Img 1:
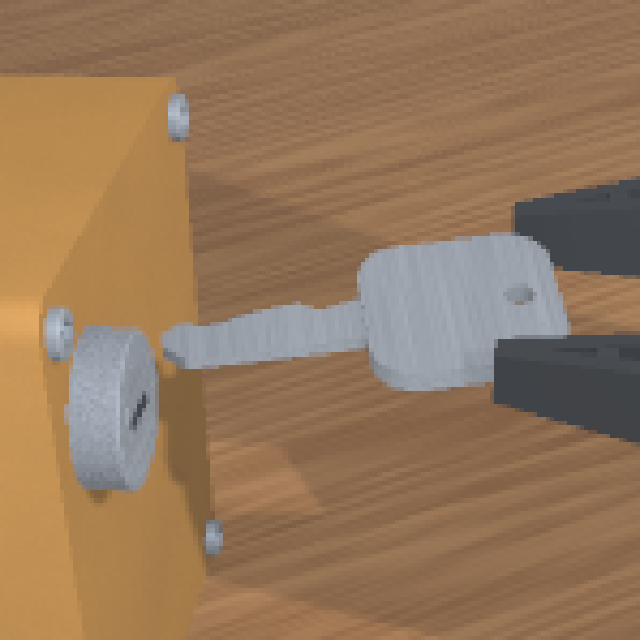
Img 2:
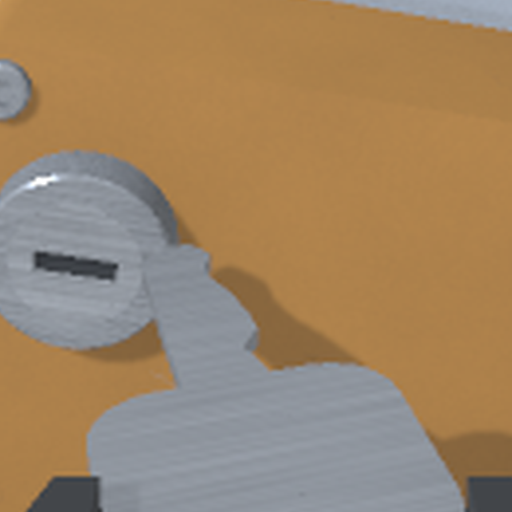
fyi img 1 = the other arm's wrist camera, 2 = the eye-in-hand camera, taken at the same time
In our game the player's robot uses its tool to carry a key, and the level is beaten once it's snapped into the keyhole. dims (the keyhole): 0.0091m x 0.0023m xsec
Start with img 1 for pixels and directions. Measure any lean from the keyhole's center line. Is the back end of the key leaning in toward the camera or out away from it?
away
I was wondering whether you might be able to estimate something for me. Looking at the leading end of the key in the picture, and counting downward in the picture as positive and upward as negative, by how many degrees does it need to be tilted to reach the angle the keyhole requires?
-9°
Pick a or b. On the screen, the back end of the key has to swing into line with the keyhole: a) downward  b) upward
a
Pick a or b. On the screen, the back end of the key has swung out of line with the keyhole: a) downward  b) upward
b
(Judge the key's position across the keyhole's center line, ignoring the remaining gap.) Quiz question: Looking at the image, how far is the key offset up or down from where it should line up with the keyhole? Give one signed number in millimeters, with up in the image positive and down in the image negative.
+8.7 mm
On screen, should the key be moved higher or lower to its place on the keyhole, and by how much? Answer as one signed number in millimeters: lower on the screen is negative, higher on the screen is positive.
-8.7 mm
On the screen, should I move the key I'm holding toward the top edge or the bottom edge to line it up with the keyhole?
bottom
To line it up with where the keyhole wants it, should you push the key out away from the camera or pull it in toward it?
Pull in
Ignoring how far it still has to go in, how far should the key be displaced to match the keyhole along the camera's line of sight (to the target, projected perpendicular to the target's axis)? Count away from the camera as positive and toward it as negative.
-7.5 mm
